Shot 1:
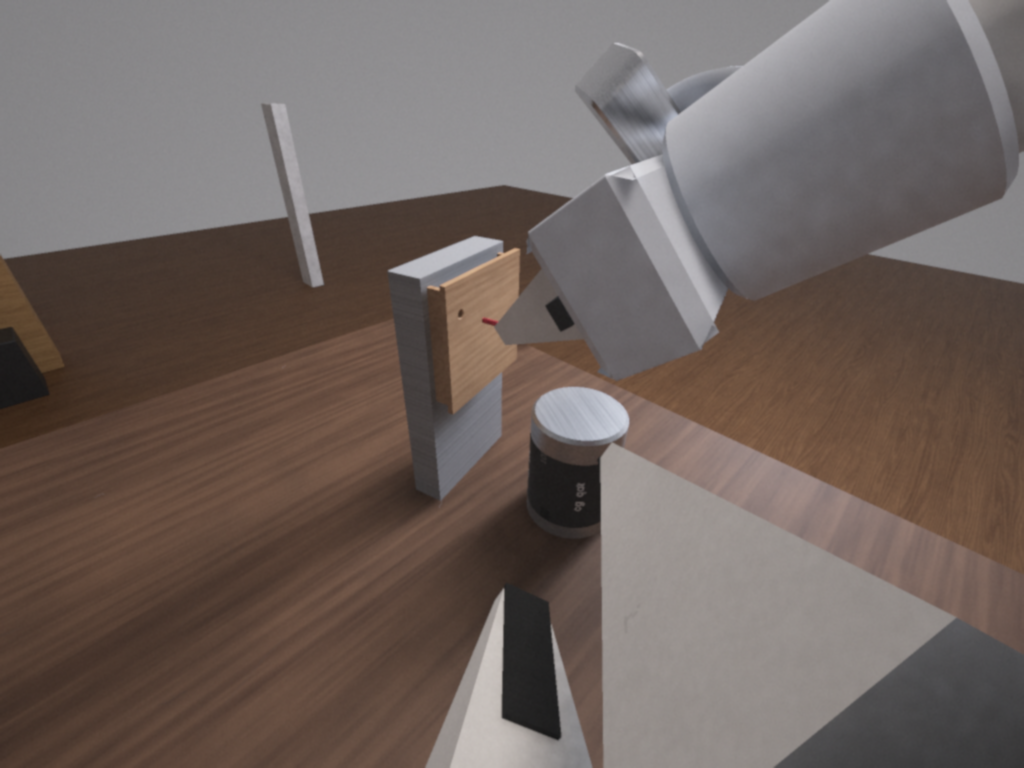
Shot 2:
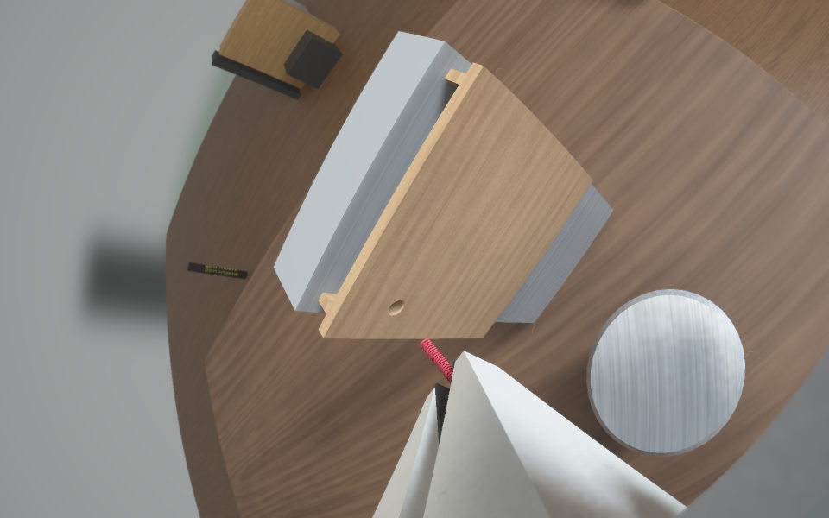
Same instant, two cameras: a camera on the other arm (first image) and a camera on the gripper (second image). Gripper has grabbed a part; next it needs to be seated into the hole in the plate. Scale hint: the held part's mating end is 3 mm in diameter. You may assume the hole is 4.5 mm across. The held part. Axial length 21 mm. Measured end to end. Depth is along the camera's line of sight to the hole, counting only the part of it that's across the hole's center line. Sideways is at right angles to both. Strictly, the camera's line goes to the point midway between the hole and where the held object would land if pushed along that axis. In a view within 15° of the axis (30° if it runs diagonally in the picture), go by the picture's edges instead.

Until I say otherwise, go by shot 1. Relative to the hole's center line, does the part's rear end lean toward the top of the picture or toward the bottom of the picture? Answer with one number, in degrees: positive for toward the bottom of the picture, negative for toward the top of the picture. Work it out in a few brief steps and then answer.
Leading end at (483, 320)
10 mm back along its center line: (500, 324)
If it were straight, that would be at (500, 324)
The difference has a component of 0.0 px toward the bottom of the picture
At about 2.05 px/mm, that's 0.0 / 2.05 = 0.0 mm
Its rear end leans asin(0.0 / 10) = 0° that way
Answer: 0

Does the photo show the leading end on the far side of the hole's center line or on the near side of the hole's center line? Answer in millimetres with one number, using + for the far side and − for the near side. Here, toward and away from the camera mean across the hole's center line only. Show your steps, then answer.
Shot 1: leading end at (483, 320), hole at (460, 314)
Shot 2: leading end at (424, 342), hole at (396, 307)
Let g be the gap along the axis, d the offset away from shot 1's camera, and s the offset downward in shot 1
s ≈ 0.0 mm
In shot 1 it looks 11.5 mm out along the axis: 0.84 g + 0.54 d = 11.5
In shot 2 it looks 0.0 mm across the axis (right is positive): 1.0 d + 0.04 s = 0.0
Solving: g = 13.7 mm, d = 0.0 mm
Answer: 0.0

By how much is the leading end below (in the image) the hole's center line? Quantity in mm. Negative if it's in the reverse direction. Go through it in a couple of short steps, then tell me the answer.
Leading end at (483, 320), hole at (460, 314)
Gap along the axis ≈ 13.6 mm
Pushed straight in, it lands at (460, 314)
Its miss has a component of 0.0 px toward the bottom of the picture
Scale that way ≈ 1.97 px/mm
Offset = 0.0 / 1.97 = 0.0 mm
Answer: 0.0
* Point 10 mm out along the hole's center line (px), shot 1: (477, 318)
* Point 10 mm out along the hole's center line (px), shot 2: (416, 332)
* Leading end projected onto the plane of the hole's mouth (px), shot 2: (396, 308)
